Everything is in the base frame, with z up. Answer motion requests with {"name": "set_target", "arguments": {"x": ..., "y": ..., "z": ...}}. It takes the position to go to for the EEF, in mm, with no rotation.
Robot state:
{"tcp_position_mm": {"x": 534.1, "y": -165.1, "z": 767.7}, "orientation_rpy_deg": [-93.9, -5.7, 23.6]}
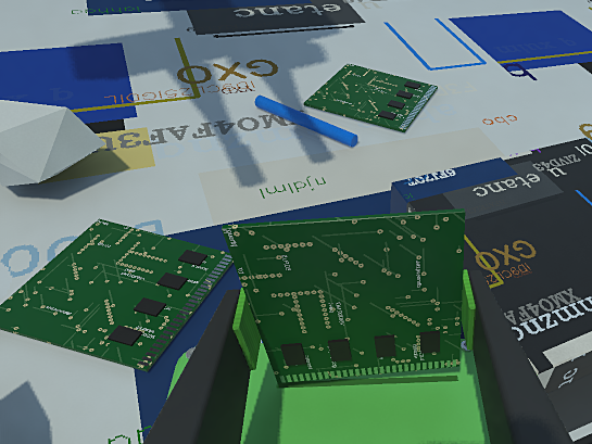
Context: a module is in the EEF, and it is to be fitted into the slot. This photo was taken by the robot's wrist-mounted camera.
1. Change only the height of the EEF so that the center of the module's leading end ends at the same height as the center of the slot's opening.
{"name": "set_target", "arguments": {"x": 534.1, "y": -165.1, "z": 762.9}}
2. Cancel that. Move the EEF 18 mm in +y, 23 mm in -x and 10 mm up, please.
{"name": "set_target", "arguments": {"x": 511.1, "y": -147.1, "z": 777.7}}
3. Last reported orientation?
[-93.9, -5.7, 23.6]
